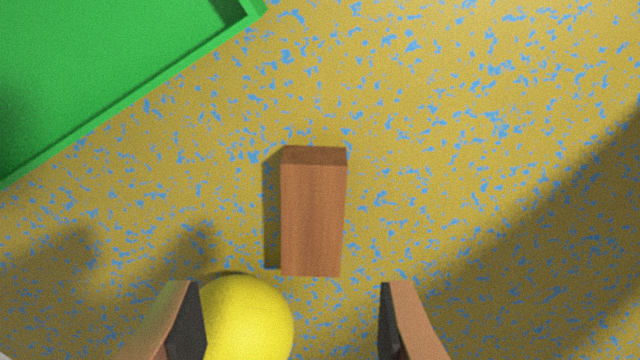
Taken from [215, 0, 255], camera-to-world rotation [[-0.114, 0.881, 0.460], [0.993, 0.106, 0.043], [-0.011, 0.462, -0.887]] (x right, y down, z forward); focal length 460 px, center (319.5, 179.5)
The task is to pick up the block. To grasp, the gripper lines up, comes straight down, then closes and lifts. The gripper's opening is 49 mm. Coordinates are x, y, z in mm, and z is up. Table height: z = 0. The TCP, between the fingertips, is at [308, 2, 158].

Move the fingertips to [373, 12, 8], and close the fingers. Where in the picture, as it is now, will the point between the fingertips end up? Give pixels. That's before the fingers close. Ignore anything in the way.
[314, 222]

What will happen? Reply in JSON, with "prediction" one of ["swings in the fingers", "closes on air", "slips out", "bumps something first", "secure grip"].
{"prediction": "secure grip"}

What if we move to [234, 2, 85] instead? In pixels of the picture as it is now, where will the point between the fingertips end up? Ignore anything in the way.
[323, 2]

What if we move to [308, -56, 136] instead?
[112, 246]

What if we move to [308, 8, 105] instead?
[316, 215]

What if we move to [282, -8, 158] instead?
[262, 232]

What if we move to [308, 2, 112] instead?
[299, 222]

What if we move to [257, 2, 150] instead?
[310, 133]

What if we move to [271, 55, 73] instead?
[441, 111]

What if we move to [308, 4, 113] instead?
[305, 226]
